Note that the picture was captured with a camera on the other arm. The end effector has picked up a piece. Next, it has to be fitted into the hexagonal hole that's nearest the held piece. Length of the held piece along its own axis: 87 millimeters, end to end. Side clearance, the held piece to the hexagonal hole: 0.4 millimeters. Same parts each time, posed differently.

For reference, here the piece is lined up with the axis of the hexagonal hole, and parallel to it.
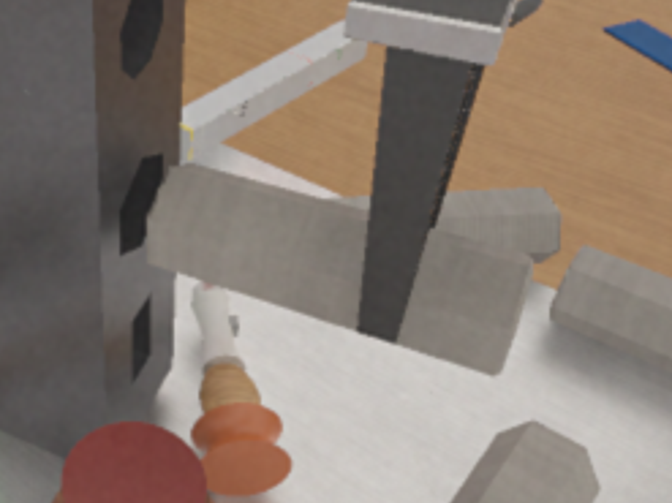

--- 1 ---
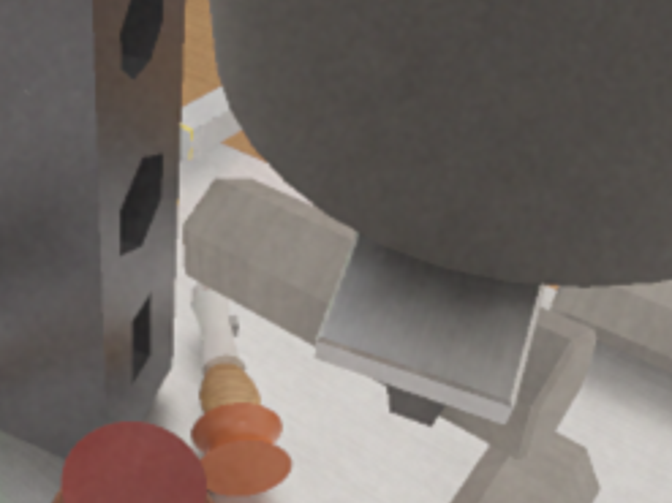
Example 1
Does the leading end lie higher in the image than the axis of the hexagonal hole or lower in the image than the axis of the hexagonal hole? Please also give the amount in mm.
0 mm
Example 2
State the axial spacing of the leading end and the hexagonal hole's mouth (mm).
22

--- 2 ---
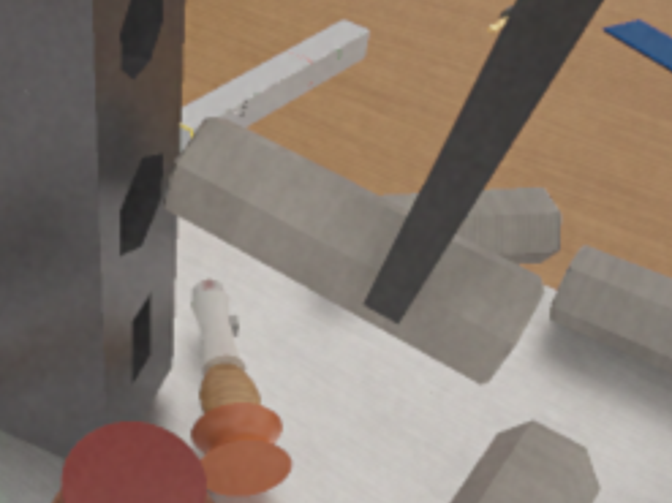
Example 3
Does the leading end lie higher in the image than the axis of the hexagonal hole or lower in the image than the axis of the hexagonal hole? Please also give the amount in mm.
15 mm higher
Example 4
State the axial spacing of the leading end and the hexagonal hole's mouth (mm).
10

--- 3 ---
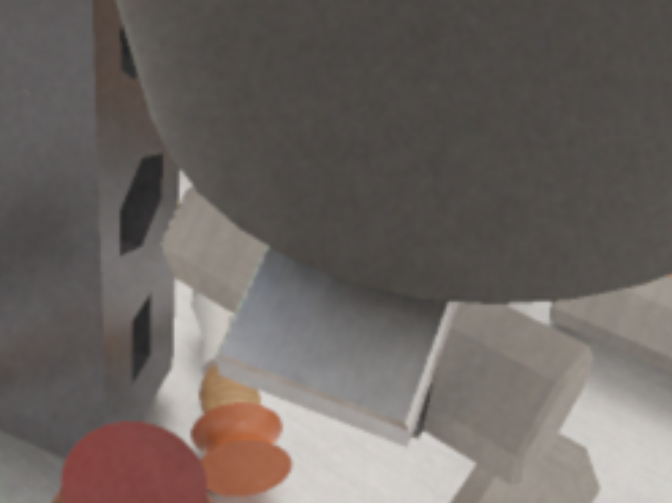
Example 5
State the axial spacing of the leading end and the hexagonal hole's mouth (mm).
21
